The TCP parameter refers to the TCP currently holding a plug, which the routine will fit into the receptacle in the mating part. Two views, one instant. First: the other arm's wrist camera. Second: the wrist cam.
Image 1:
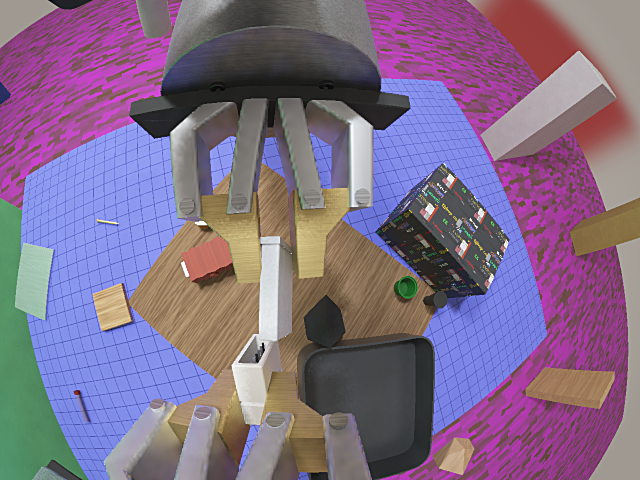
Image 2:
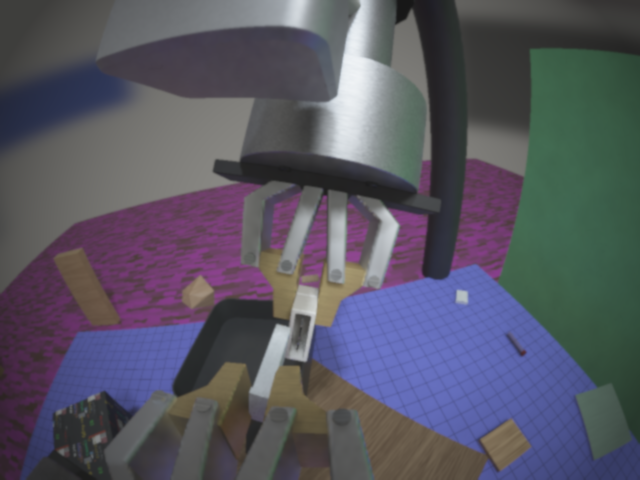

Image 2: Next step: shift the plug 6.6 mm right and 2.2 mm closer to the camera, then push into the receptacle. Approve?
No. Tilt the plug's rear end 2.8° right and 15.4° closer to the camera, pivoting on its leading end. Turn it 3.6° counterclockwise, as seen from its rear end. Then make that move, and guide it straight in.
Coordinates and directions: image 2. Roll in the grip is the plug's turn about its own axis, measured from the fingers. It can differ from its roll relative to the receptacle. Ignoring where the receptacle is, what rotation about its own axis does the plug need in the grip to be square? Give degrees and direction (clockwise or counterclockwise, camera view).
15.8° counterclockwise
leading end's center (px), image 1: (277,336)
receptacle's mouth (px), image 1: (256,347)
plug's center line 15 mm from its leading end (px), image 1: (277,289)
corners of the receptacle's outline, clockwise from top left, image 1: (255,335), (272,335), (258,363), (237,363)
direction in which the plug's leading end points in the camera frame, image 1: [-0.01, 0.97, -0.22]
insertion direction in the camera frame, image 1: [0.06, 1.00, 0.04]
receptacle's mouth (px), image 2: (299,337)
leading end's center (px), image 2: (280,342)
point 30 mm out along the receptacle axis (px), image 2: (289,392)
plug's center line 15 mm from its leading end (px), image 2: (270,373)
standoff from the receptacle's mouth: 3.4 mm
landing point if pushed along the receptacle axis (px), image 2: (282,337)
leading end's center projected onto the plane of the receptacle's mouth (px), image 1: (278,345)
